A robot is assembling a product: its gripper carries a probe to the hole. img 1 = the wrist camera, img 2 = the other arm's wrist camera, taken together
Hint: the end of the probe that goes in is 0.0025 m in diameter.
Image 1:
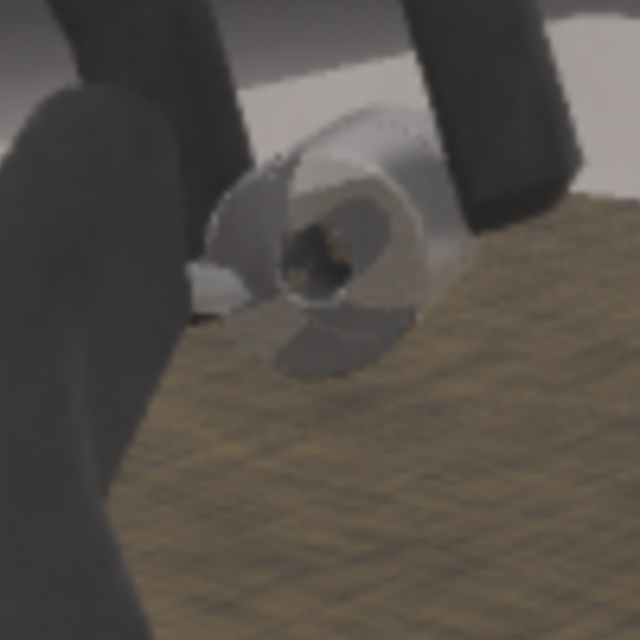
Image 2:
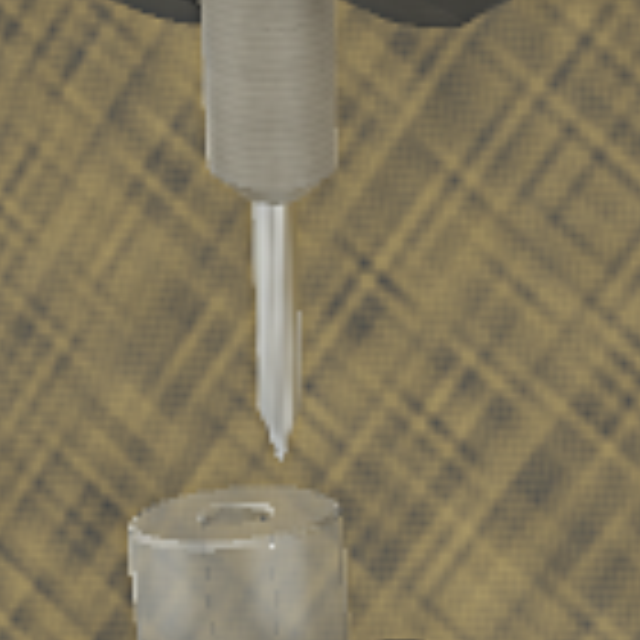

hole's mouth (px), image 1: [314, 265]
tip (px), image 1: [248, 296]
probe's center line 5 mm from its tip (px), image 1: [208, 289]
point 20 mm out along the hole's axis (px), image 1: [233, 329]
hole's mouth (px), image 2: [235, 512]
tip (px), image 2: [281, 457]
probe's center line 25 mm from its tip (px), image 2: [270, 88]
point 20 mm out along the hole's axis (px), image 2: [208, 198]
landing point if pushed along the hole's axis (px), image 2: [285, 511]
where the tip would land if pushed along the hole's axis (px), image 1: [262, 285]

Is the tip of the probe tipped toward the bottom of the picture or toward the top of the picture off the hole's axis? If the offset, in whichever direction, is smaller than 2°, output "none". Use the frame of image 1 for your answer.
down

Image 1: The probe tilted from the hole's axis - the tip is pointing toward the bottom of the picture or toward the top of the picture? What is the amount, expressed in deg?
down, 13°

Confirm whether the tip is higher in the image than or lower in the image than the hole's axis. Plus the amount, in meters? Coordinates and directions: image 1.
lower, 0.0011 m

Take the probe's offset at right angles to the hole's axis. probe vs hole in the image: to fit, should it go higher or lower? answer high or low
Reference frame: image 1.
high

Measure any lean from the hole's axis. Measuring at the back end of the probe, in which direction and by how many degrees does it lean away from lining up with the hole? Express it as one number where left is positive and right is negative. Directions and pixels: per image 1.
+12°

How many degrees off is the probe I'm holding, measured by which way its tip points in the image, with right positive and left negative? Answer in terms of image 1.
12°

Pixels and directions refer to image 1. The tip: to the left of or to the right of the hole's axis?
left

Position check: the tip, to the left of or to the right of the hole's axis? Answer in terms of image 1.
left

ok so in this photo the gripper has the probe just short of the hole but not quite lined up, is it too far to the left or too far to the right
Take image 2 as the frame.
too far to the right

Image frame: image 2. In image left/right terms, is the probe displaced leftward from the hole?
No
